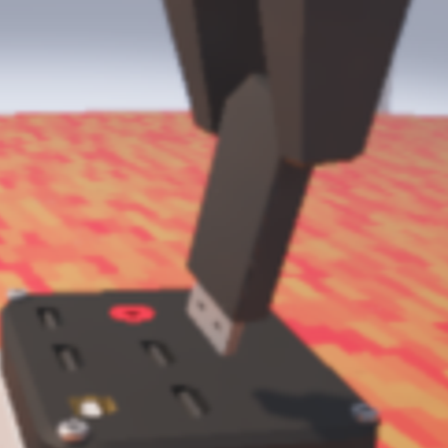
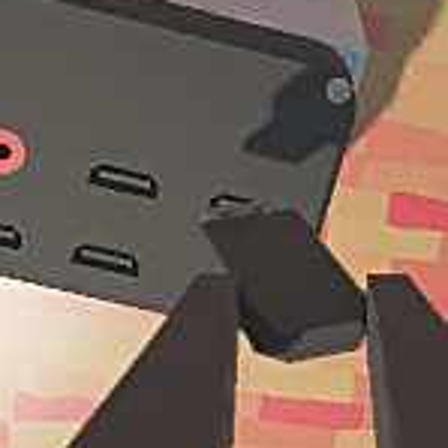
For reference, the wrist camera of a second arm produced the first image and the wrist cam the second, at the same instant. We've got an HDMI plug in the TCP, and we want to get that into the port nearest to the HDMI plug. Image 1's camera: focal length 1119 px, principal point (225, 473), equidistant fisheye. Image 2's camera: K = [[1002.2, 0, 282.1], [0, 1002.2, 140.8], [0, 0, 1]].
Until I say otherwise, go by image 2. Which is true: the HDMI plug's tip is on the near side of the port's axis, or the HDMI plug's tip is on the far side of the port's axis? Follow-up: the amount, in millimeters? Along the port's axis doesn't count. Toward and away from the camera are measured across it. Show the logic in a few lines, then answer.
Image 2: tip at (236, 213), port at (244, 209)
Image 1: tip at (214, 332), port at (191, 399)
Let g be the gap along the axis, d the offset away from image 2's camera, and s the offset to the right in image 2
s ≈ -1.5 mm
In image 2 it looks 1.0 mm out along the axis: 0.41 g + 0.91 d + 0.01 s = 1.0
In image 1 it looks 13.0 mm out along the axis: 0.92 g - 0.16 d - 0.35 s = 13.0
Solving: g = 12.8 mm, d = -4.6 mm
So: near side, 4.6 mm
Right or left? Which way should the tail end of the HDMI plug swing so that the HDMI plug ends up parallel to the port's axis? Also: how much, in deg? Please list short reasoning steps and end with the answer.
Tip at (236, 213)
50 mm back along its center line: (322, 341)
If it were straight, that would be at (218, 347)
The difference has a component of 103.1 px right
At about 6.52 px/mm, that's 103.1 / 6.52 = 15.8 mm
Its tail end leans asin(15.8 / 50) = 18° that way, so its tip points left
So: left, 18°
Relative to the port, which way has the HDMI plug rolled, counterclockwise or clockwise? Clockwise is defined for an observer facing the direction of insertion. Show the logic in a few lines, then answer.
Across its tip, its midline runs from (201, 218) to (269, 208)
Matched to the port, that would run from (202, 209) to (268, 217)
So it's rolled about 15° counterclockwise
So: counterclockwise
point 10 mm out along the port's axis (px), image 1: (194, 350)
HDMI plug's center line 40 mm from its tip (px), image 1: (266, 145)
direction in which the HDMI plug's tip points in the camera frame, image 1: [-0.22, 0.72, 0.66]
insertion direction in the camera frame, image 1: [-0.07, 0.89, 0.44]
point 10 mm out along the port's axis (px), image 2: (242, 229)
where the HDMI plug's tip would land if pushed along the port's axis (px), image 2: (239, 189)
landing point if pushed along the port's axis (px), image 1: (210, 394)
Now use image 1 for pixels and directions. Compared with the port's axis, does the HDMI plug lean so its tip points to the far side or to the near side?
far side
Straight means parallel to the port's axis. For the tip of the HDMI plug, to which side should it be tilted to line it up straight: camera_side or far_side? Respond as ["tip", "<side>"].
["tip", "camera_side"]
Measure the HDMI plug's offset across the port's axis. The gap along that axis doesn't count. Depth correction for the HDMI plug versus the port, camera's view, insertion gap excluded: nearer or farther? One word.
nearer
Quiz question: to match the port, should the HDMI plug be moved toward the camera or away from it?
Toward it
